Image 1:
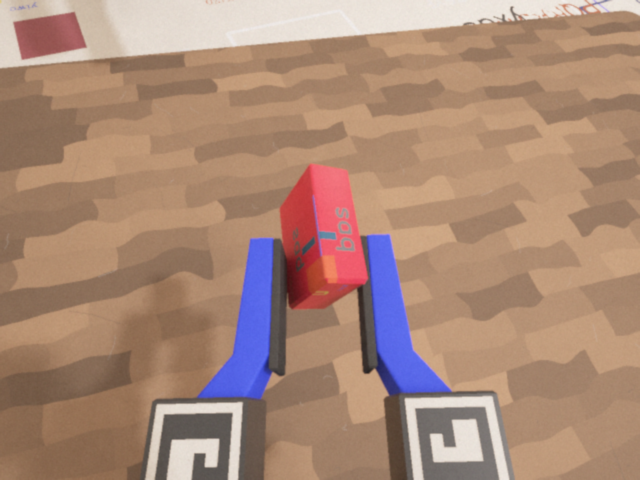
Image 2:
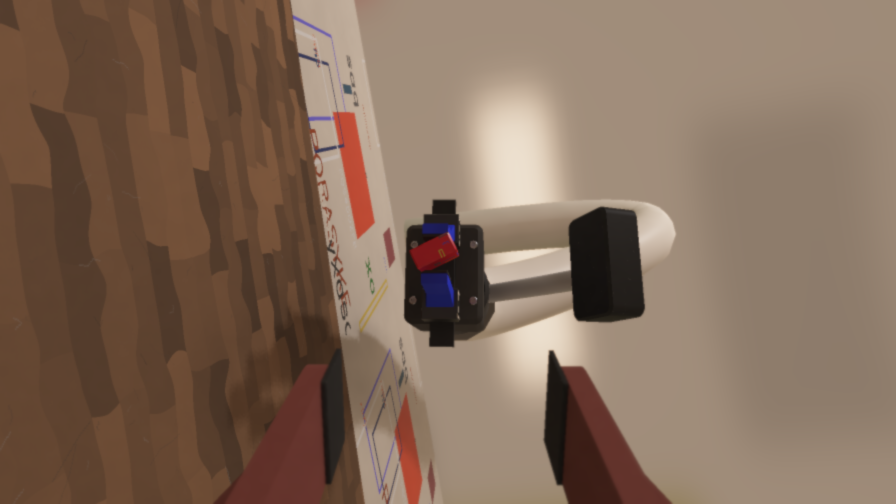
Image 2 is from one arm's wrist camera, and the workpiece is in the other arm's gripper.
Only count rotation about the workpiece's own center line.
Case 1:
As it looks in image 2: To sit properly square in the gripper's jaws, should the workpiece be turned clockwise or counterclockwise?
Clockwise
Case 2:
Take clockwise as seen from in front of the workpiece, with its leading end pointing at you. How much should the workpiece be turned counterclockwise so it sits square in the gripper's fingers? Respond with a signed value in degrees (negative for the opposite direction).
-27
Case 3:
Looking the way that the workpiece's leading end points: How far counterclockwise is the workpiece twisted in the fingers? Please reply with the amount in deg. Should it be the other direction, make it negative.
-27
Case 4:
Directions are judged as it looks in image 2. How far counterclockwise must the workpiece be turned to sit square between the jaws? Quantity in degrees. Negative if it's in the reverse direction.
-27
